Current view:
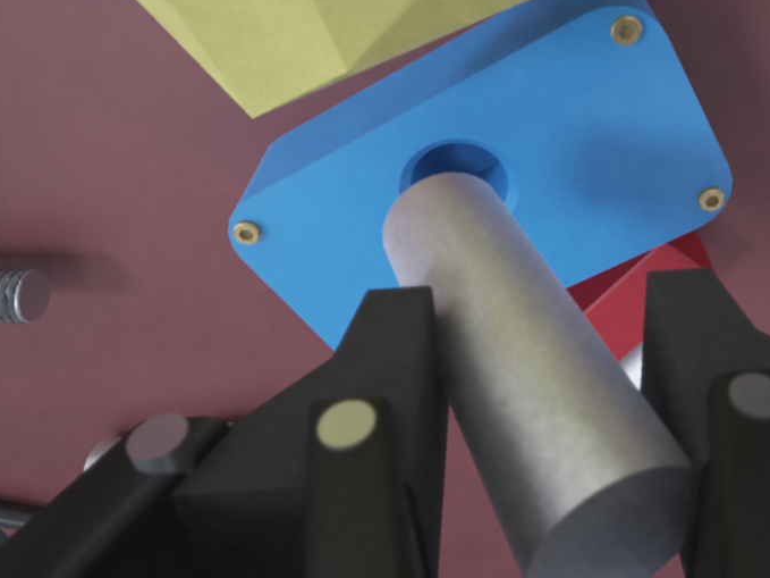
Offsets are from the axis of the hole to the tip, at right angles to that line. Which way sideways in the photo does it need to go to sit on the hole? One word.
right
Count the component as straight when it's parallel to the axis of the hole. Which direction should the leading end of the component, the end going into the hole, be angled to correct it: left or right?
right
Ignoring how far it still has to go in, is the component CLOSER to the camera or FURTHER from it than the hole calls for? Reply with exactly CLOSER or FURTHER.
CLOSER
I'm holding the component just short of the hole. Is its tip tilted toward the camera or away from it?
Away from the camera.
